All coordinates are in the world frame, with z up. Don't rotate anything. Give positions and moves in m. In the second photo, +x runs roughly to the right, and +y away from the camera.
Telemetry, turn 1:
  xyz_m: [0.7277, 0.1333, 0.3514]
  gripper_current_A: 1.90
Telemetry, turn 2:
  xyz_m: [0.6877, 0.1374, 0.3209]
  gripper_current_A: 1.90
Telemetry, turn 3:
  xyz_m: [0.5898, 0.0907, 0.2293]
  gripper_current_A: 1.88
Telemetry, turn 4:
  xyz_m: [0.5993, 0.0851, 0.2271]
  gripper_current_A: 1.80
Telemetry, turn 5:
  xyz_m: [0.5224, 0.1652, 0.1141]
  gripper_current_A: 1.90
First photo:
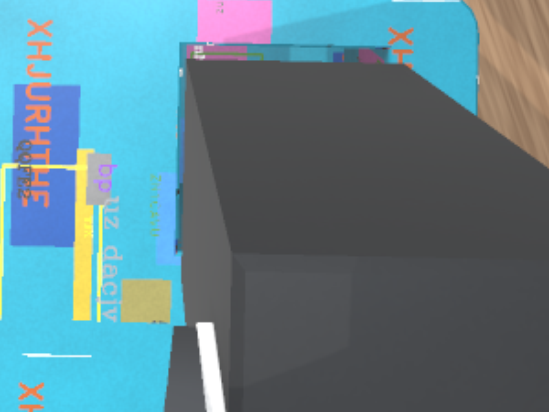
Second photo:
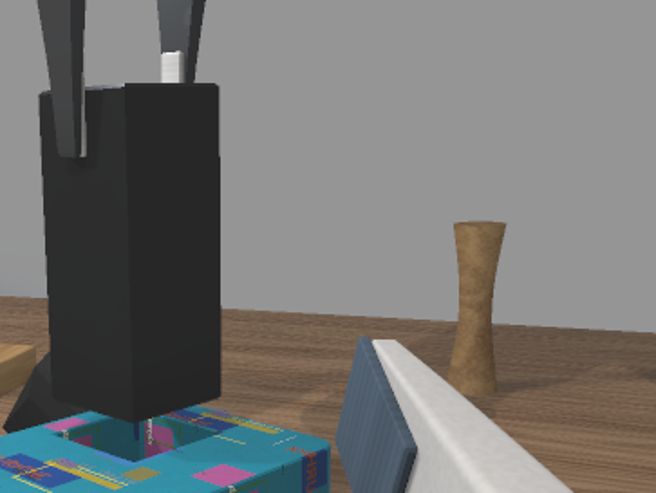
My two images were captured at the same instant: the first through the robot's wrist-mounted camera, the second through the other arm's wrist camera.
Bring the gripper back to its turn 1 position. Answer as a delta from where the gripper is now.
[0.2053, -0.0319, 0.2373]
